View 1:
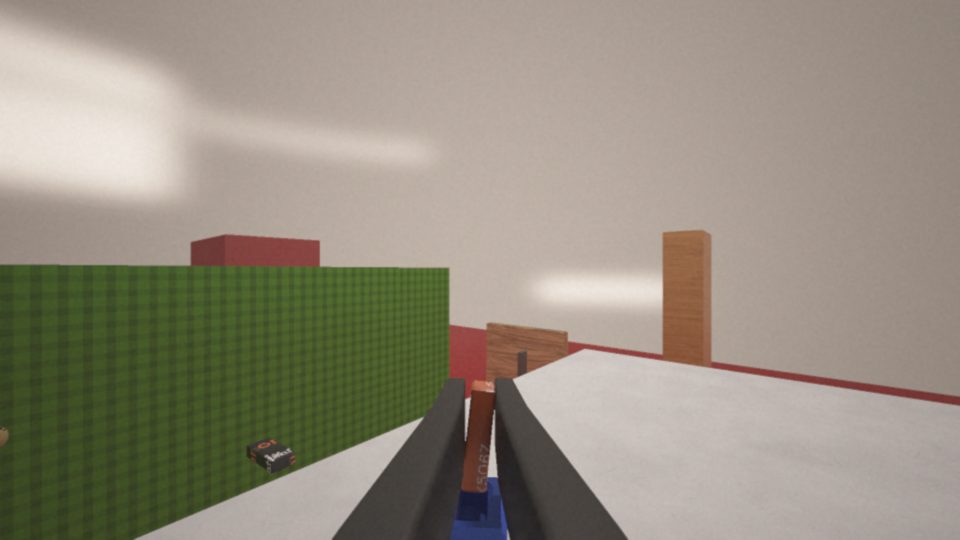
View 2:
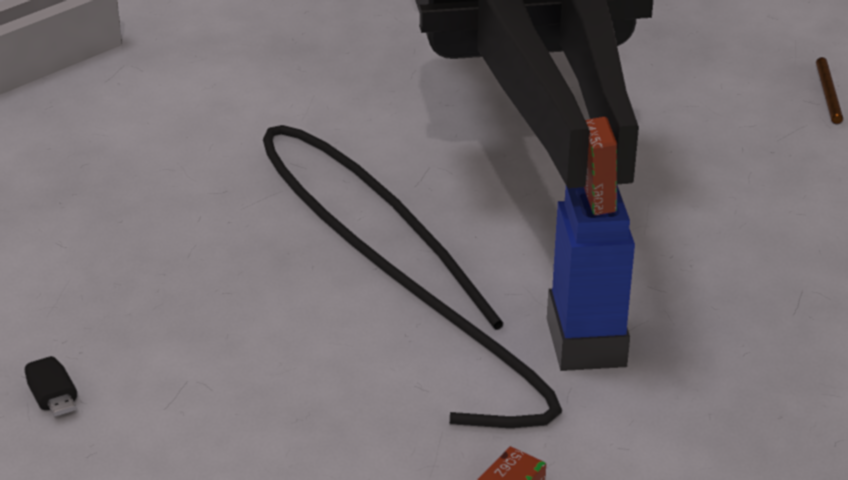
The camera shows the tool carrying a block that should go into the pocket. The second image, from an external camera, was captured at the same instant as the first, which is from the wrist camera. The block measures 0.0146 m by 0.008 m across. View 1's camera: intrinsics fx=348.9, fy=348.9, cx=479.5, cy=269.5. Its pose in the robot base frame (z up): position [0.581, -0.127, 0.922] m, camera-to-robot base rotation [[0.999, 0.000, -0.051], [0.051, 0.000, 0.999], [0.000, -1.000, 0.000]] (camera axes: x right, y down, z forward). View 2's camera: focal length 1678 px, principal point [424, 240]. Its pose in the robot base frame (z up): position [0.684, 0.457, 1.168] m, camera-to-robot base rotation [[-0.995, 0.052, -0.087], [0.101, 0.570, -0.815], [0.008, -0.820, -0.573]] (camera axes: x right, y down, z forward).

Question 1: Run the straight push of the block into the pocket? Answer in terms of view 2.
No. Tilt the block's top 4° to the right and 10° away from the viewer, pivoting on its lower end. Turn it 3° clockwise, as seen from its top. Move the block 1.0 mm to the left and 3.7 mm away from the viewer. Then slide it straight in.
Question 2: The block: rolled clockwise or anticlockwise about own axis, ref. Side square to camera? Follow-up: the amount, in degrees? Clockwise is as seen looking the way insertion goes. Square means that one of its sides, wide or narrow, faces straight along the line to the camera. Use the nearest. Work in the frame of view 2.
anticlockwise, 13°
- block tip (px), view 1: [473, 483]
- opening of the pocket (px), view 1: [472, 499]
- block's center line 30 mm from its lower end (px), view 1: [483, 389]
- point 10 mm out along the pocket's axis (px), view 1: [472, 467]
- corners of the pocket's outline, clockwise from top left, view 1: [460, 483], [488, 484], [486, 517], [455, 516]
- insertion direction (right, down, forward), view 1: [0.00, 1.00, 0.00]
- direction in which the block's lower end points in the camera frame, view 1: [-0.11, 0.98, -0.15]
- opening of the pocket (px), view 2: [597, 201]
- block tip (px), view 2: [600, 200]
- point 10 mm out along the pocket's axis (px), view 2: [599, 177]
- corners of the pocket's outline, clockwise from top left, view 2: [579, 189], [606, 188], [615, 213], [587, 215]
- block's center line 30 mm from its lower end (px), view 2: [599, 134]
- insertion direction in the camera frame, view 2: [-0.01, 0.82, 0.57]
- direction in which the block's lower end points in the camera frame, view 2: [0.08, 0.71, 0.70]
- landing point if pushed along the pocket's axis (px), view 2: [599, 207]
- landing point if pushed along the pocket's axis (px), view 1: [473, 491]
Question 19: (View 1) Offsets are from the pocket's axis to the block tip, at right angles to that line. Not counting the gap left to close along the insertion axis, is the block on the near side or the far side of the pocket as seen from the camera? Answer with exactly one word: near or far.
far
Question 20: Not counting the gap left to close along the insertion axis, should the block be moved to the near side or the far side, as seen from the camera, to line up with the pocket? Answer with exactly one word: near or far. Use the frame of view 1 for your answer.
near
